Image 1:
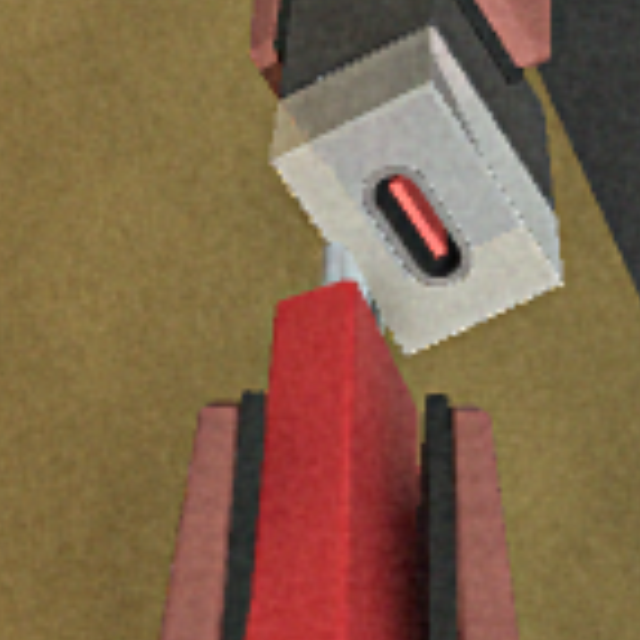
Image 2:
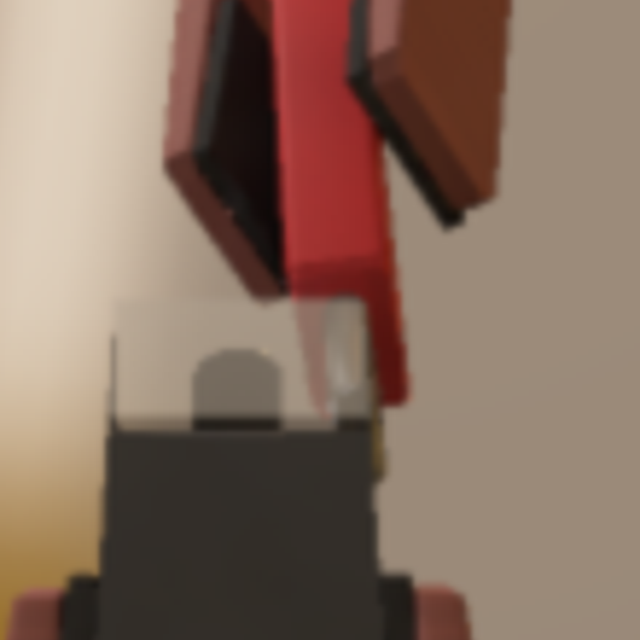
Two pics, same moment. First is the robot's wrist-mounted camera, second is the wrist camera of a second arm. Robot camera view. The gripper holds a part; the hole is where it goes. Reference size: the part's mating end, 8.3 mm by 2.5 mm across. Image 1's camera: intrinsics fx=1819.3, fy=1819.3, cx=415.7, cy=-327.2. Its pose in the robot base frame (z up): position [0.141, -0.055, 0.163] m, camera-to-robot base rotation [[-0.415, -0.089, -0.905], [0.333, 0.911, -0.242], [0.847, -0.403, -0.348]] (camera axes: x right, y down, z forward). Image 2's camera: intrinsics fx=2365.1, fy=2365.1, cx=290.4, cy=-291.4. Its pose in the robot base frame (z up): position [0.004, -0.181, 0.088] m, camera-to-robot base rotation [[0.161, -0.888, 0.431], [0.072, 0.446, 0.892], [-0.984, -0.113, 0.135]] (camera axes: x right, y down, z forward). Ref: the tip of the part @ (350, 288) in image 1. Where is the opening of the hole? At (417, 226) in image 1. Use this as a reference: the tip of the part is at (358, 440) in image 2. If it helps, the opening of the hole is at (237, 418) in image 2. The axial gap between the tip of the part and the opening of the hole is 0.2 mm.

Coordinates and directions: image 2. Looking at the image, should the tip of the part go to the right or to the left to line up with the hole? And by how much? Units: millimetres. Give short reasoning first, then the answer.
Leading end at (358, 440), hole at (237, 418)
Gap along the axis ≈ 0.2 mm
Pushed straight in, it lands at (358, 443)
Its miss has a component of 120.5 px to the right
Scale that way ≈ 18.59 px/mm
Offset = 120.5 / 18.59 = 6.5 mm
So: left, 6.5 mm
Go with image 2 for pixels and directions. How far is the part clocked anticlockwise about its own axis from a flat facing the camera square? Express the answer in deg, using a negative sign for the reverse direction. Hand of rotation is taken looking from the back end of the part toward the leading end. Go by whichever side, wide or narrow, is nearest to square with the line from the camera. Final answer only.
-4
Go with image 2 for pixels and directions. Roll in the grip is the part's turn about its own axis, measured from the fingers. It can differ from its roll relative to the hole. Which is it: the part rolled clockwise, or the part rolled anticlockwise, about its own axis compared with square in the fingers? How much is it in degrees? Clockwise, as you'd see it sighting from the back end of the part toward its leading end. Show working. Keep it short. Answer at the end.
Across its leading end, its midline runs from (335, 443) to (381, 437)
Square in the fingers, that would run from (338, 449) to (378, 431)
So it's rolled about 23° anticlockwise
So: anticlockwise, 23°
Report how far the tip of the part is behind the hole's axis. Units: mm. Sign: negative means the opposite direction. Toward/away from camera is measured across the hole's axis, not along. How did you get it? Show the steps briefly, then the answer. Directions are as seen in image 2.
Image 2: leading end at (358, 440), hole at (237, 418)
Image 1: leading end at (350, 288), hole at (417, 226)
Let g be the gap along the axis, d the offset away from image 2's camera, and s the offset to the right in image 2
s ≈ 6.5 mm
In image 2 it looks -1.2 mm out along the axis: 0.75 g - 0.66 d + 0.02 s = -1.2
In image 1 it looks 4.2 mm out along the axis: 0.58 g + 0.72 d + 0.38 s = 4.2
Solving: g = 0.2 mm, d = 2.2 mm
So: 2.2
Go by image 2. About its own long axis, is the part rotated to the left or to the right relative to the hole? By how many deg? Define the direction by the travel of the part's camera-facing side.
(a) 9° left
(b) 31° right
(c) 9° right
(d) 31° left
a
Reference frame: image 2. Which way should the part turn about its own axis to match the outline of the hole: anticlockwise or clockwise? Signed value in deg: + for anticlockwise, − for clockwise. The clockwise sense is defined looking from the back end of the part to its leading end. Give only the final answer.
9
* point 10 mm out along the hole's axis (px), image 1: (416, 321)
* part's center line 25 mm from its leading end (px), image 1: (340, 569)
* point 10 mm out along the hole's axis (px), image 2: (237, 281)
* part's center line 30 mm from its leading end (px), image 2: (328, 76)
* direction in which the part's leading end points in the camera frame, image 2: [0.04, 0.52, -0.85]
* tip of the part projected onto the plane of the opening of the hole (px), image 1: (350, 286)
